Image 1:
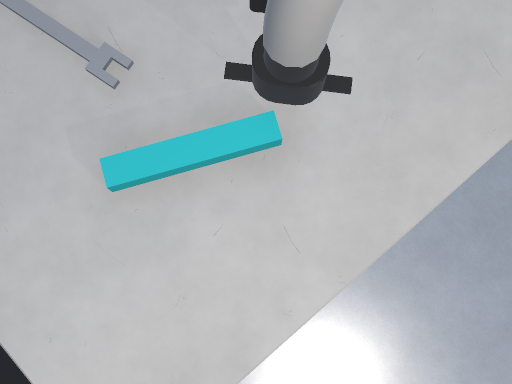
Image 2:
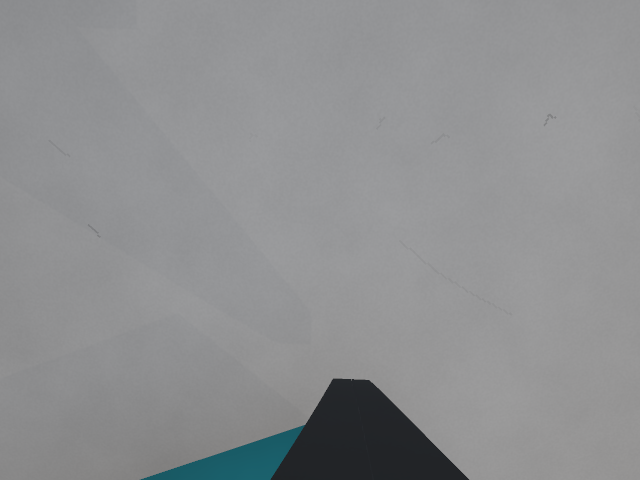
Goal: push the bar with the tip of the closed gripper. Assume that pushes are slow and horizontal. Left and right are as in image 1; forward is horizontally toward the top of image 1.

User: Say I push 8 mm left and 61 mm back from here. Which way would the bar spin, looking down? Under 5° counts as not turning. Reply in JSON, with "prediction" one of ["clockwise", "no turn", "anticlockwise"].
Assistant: {"prediction": "clockwise"}
